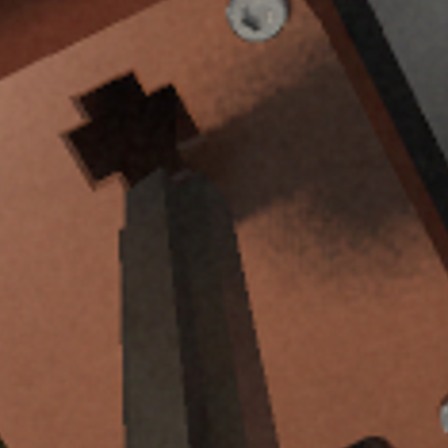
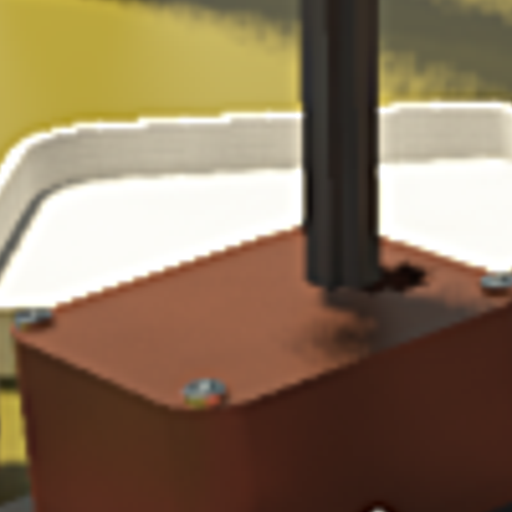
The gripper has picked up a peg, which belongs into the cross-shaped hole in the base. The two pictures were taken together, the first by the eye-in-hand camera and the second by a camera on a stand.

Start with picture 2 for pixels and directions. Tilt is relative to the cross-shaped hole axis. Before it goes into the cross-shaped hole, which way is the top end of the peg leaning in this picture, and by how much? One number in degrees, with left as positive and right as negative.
-4°
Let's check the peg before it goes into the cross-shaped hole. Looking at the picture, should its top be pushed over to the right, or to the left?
Left
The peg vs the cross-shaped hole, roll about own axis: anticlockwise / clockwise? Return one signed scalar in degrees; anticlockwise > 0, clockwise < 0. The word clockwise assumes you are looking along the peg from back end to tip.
+10
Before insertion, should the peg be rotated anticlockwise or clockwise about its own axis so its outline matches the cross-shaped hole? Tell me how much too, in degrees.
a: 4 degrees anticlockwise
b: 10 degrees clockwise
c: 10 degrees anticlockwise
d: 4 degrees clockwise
b
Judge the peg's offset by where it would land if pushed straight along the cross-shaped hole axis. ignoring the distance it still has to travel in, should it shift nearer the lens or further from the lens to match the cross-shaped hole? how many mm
further from the lens, 6.1 mm
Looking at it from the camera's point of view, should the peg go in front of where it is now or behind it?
behind
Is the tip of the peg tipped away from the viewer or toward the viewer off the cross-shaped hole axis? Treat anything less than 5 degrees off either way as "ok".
ok
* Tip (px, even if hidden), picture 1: (174, 215)
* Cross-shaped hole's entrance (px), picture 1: (133, 135)
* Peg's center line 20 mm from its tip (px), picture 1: (183, 298)
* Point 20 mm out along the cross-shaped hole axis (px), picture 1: (126, 220)
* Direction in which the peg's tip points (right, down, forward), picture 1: [-0.05, -0.35, 0.93]
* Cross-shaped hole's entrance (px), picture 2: (390, 276)
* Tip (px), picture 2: (342, 278)
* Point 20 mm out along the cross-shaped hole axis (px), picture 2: (380, 160)
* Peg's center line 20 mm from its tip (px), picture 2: (340, 161)
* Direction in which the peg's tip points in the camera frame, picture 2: [0.03, 0.96, 0.29]
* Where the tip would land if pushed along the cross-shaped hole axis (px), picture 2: (344, 293)
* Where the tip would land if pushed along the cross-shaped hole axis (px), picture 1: (174, 204)
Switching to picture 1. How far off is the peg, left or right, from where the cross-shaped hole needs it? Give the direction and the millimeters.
5.0 mm right
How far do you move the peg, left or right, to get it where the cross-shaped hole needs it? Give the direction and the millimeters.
5.0 mm left
